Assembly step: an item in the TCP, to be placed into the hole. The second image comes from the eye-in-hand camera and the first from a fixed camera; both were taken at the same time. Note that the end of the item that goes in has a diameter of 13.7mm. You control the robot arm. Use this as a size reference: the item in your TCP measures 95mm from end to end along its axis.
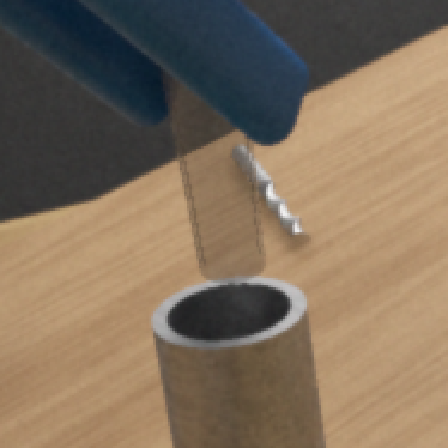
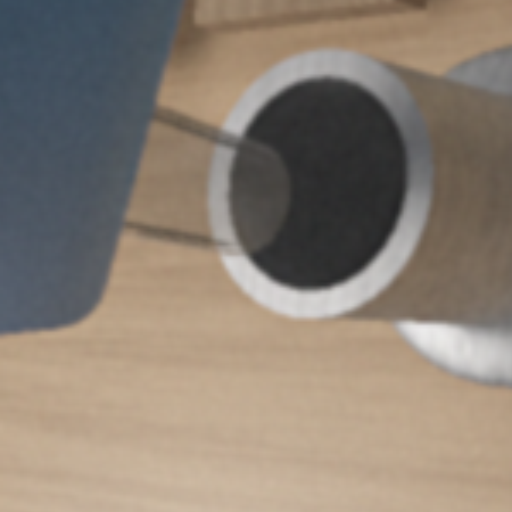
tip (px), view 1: (233, 266)
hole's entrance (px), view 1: (229, 311)
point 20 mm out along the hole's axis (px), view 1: (212, 202)
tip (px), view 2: (240, 198)
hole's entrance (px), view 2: (313, 184)
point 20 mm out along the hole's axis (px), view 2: (179, 162)
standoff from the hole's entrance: 6.2 mm
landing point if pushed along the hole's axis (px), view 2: (279, 204)
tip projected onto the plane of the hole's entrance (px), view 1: (238, 299)
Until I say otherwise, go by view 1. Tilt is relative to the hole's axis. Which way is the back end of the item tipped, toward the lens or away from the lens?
Toward the lens
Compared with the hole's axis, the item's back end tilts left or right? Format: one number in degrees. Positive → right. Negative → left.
0
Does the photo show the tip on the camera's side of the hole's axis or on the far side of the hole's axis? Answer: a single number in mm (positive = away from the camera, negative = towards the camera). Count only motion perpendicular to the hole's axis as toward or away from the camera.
3.9
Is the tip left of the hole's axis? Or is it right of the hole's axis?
right
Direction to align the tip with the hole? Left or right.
left
